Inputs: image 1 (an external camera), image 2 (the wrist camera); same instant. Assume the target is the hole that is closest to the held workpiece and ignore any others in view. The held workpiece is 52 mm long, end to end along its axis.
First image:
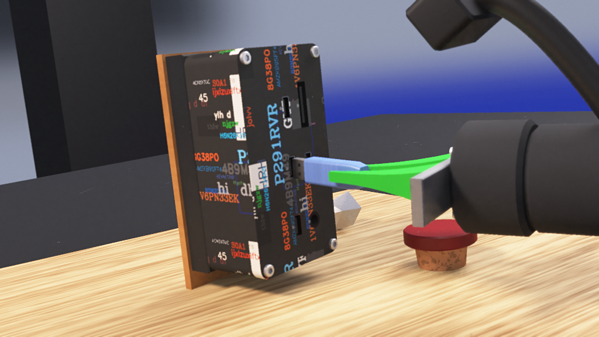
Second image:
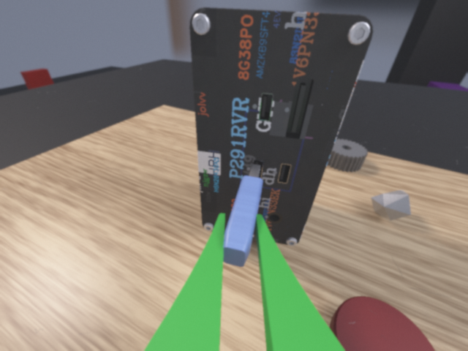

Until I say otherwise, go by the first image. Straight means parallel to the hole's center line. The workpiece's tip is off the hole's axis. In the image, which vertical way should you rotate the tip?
Down
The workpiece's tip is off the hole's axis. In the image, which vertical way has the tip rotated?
Up
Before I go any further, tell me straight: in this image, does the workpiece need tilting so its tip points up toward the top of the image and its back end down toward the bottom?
No
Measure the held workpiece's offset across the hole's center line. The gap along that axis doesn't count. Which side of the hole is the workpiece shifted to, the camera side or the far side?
The camera side, 1 mm.
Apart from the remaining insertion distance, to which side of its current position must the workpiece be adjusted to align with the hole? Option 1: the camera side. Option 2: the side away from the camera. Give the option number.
2
